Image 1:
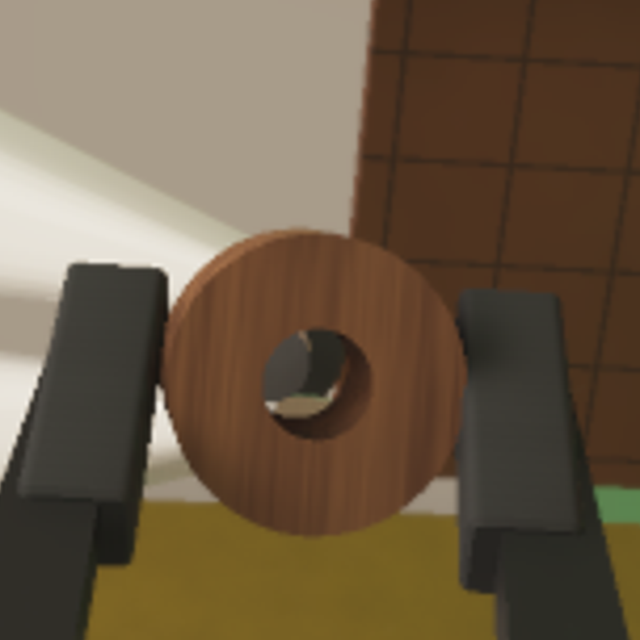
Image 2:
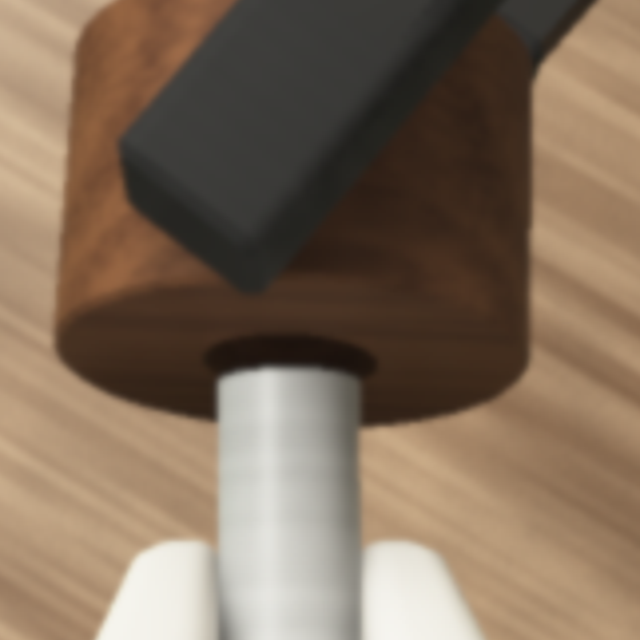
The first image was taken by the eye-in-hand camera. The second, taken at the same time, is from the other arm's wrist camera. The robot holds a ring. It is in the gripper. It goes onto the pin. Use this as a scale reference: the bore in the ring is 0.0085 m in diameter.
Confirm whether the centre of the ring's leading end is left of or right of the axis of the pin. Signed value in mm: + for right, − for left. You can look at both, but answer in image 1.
2.2

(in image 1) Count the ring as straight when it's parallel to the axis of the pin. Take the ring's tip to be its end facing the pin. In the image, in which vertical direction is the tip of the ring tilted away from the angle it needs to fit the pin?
Up

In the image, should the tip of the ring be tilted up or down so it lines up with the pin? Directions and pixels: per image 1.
down

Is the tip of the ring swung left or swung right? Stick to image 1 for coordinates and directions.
It's swung left.

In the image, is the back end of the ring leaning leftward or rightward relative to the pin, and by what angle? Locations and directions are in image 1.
Rightward, 6°

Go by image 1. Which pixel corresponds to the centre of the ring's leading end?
(296, 365)

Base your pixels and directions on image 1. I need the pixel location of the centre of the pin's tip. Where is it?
(270, 362)

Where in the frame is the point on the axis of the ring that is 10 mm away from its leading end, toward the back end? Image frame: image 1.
(309, 377)

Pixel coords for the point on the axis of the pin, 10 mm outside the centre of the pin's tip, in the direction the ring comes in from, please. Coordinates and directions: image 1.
(268, 366)

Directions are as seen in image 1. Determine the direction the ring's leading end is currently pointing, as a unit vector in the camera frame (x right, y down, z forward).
[-0.09, 0.06, 0.99]

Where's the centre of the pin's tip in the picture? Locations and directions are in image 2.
(288, 383)

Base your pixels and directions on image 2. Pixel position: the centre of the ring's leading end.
(290, 362)

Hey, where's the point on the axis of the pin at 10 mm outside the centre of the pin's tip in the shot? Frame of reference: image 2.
(288, 179)

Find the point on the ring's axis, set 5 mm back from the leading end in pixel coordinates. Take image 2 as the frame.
(294, 265)

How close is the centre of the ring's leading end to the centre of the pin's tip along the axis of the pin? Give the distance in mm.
1.5 mm

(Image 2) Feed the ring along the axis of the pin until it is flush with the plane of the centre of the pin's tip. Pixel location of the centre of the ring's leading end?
(290, 392)

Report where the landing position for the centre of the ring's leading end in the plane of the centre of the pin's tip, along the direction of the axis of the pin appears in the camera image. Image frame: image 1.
(296, 365)

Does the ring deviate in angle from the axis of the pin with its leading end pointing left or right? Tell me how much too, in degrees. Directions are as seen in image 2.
2 deg left

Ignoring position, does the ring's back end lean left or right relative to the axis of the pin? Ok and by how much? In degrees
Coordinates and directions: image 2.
2 deg right
